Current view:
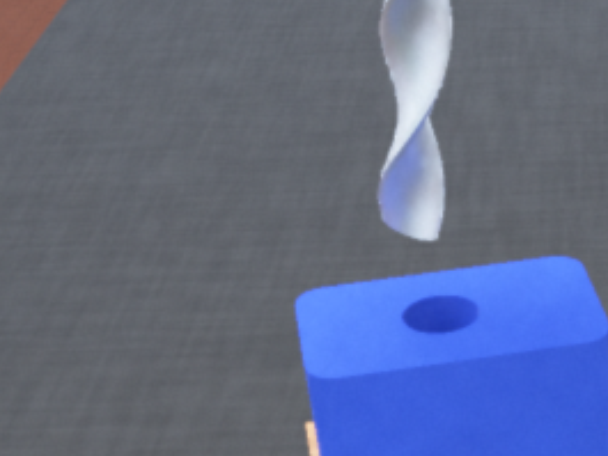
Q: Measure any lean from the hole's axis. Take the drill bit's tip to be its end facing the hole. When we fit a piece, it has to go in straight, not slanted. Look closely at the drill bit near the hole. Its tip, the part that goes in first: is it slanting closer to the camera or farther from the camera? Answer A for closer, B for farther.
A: B
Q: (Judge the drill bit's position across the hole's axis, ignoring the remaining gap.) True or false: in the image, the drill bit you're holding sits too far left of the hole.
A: True
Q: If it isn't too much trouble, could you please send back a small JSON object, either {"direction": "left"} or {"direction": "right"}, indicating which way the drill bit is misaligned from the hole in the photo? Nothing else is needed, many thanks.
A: {"direction": "left"}
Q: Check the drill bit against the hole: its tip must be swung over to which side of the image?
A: Right
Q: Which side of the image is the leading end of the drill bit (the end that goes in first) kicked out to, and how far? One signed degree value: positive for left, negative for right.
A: 7°
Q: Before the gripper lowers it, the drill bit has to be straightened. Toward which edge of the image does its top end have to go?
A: Left
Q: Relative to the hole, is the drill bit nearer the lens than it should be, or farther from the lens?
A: Farther
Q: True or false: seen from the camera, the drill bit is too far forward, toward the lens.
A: False
